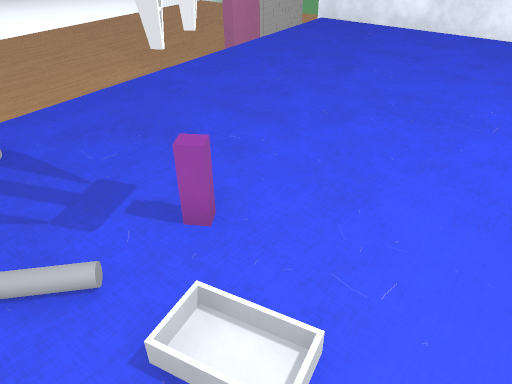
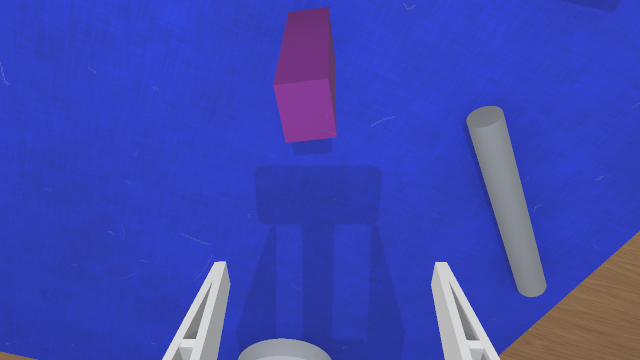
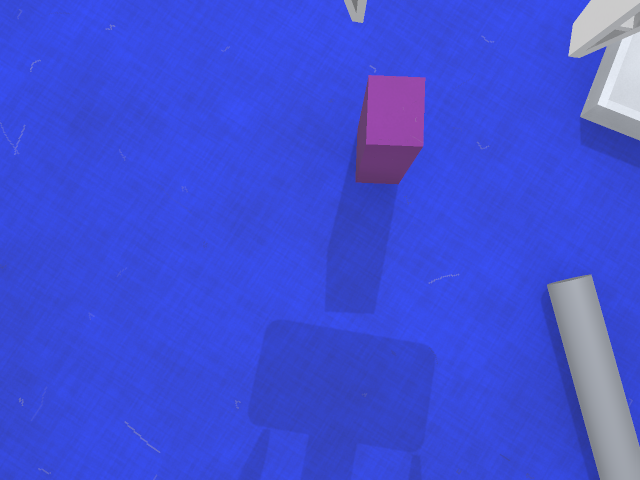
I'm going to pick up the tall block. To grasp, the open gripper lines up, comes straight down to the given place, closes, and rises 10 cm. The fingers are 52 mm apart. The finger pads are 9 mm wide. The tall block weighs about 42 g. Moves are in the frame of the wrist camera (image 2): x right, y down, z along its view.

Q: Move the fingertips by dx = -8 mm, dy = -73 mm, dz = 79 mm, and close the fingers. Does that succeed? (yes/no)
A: yes

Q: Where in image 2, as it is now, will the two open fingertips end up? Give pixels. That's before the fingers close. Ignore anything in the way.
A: (246, 62) and (370, 61)

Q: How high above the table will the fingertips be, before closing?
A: 61 mm
